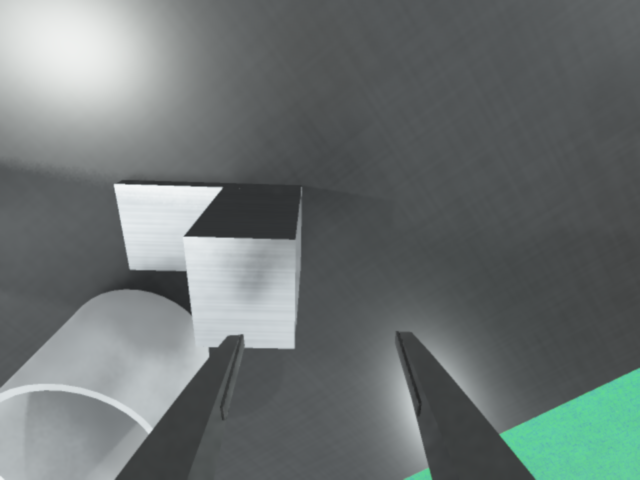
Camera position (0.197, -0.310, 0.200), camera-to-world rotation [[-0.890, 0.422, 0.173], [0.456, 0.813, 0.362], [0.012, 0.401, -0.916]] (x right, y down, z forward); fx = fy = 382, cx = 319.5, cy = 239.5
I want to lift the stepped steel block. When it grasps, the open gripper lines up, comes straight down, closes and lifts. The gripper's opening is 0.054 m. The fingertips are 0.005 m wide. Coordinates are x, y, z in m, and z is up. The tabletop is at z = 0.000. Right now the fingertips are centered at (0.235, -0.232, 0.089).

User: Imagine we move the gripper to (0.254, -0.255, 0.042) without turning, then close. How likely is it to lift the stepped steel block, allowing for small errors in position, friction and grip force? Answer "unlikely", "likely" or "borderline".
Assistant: likely
